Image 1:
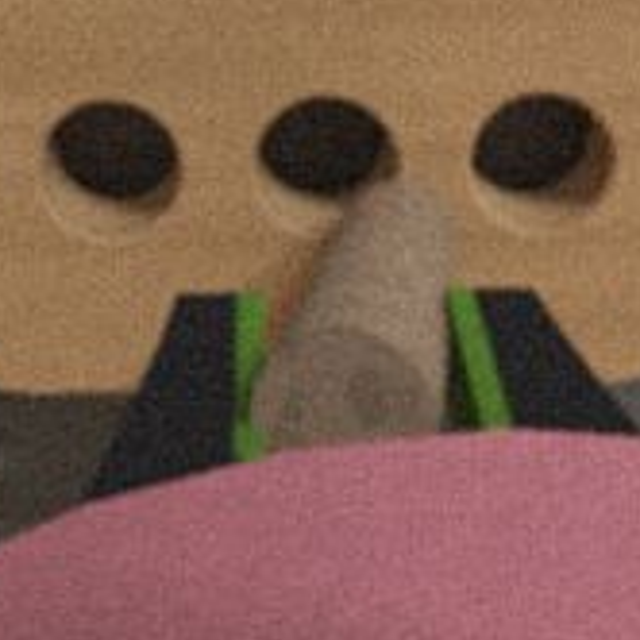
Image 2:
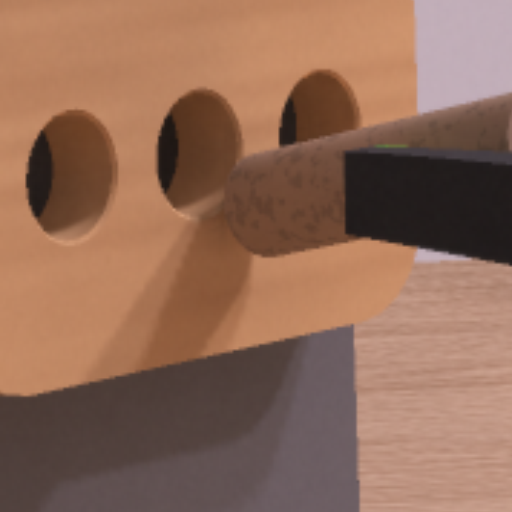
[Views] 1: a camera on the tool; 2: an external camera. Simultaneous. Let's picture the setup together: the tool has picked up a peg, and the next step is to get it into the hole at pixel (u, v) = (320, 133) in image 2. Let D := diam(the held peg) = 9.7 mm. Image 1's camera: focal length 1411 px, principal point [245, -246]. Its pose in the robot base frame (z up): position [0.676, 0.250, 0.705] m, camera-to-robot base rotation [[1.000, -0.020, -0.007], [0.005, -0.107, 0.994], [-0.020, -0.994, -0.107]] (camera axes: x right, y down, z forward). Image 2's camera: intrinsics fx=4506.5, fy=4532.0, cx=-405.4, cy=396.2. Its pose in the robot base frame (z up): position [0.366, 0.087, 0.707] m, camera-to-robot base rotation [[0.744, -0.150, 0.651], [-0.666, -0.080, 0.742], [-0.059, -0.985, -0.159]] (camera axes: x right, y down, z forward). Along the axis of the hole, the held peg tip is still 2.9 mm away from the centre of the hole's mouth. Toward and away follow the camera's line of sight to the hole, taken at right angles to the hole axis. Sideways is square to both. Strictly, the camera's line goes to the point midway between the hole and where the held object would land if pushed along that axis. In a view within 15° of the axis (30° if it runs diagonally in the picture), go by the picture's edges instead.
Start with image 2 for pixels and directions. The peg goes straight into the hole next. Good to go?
Not yet. Tilt the peg's back end 10° down in the image and 12° away from the camera, pivoting on its leading end. Move the peg 6.9 mm up in the image and 10.9 mm away from the camera. Then slide it straight in.

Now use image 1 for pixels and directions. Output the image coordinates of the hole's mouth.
[542, 163]

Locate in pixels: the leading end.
[399, 244]

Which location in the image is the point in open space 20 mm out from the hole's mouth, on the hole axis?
[604, 283]

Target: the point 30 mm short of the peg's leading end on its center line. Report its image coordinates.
[360, 368]

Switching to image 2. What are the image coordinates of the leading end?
[265, 205]

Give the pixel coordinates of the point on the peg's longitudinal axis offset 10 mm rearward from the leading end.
[334, 189]

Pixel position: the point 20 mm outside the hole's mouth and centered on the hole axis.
[492, 141]

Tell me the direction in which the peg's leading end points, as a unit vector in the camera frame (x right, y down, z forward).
[-0.50, 0.10, 0.86]

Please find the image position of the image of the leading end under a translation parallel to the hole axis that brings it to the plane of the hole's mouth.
[241, 203]

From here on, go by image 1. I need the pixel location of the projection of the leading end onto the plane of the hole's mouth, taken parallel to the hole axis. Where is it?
[395, 228]
